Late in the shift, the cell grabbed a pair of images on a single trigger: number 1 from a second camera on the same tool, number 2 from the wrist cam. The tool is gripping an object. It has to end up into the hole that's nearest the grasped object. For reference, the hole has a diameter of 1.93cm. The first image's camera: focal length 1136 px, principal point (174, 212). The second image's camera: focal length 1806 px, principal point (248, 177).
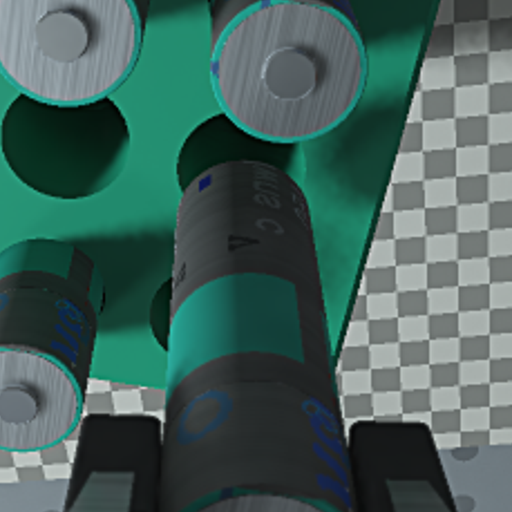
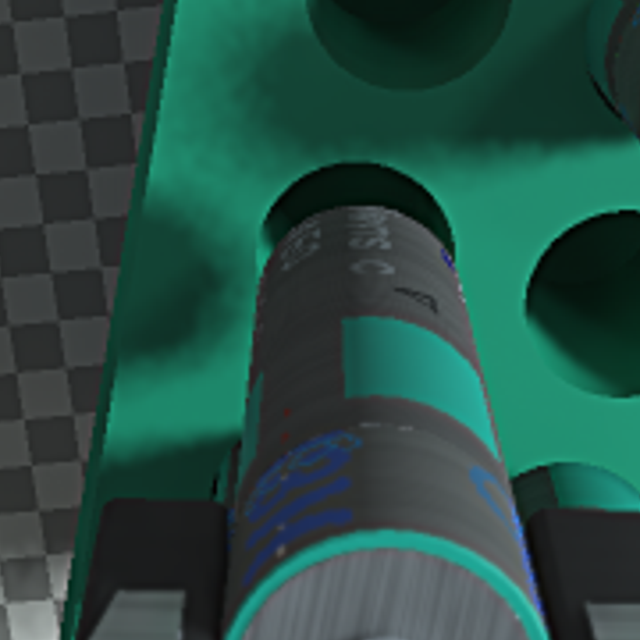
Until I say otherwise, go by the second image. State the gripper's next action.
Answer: It's lined up and straight, so slide it straight in.
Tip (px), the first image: (243, 219)
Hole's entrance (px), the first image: (241, 170)
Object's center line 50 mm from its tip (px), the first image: (254, 455)
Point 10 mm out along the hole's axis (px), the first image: (242, 200)
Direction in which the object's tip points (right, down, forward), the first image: [0.03, -0.46, 0.89]
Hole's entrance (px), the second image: (355, 257)
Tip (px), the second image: (359, 303)
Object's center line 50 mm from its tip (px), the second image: (376, 561)
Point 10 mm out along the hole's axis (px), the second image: (357, 290)
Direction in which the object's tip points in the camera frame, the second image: [0.04, -0.25, 0.97]
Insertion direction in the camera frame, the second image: [0.03, -0.26, 0.97]
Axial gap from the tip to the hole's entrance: 15.0 mm
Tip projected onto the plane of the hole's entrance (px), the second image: (355, 253)
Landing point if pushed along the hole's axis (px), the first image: (241, 172)
